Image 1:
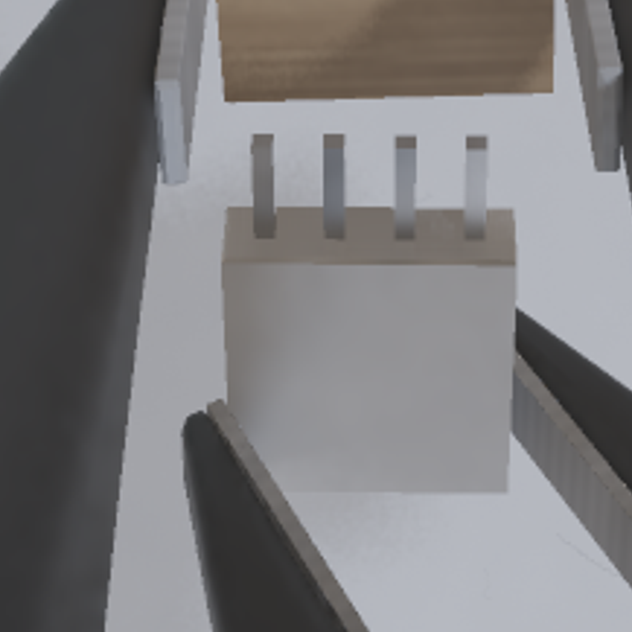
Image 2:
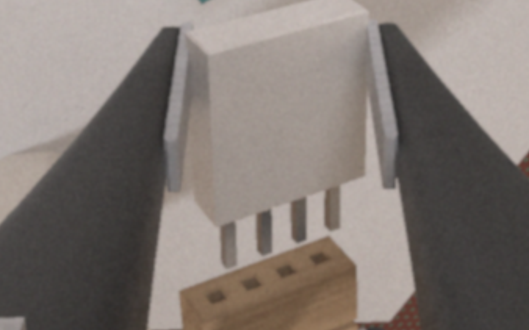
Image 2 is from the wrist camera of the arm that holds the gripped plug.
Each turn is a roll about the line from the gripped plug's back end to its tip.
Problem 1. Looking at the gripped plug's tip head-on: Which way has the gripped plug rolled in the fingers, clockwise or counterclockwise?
Clockwise
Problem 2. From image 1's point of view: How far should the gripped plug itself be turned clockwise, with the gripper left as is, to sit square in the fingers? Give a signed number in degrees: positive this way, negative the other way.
-29
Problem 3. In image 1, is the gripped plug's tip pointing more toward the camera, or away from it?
Toward
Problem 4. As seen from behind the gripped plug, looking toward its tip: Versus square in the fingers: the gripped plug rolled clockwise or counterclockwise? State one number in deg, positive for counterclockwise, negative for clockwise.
29
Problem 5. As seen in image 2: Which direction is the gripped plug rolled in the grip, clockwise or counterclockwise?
Counterclockwise
